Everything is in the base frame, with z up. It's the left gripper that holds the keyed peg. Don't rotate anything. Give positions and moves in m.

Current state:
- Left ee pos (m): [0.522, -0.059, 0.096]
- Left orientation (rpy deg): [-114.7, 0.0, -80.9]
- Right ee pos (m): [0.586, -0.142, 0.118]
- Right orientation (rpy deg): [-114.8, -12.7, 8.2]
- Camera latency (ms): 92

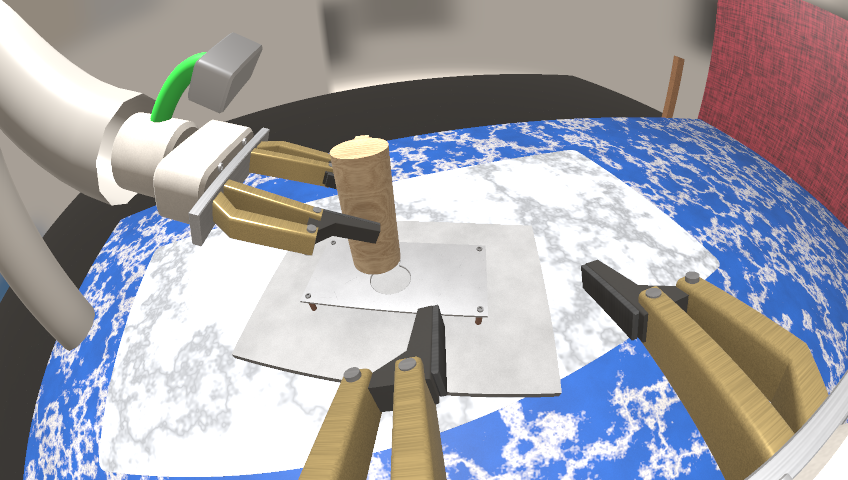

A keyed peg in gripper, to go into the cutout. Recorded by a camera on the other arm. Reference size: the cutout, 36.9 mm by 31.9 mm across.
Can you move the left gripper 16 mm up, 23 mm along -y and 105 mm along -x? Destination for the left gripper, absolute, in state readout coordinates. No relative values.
[0.417, -0.082, 0.112]
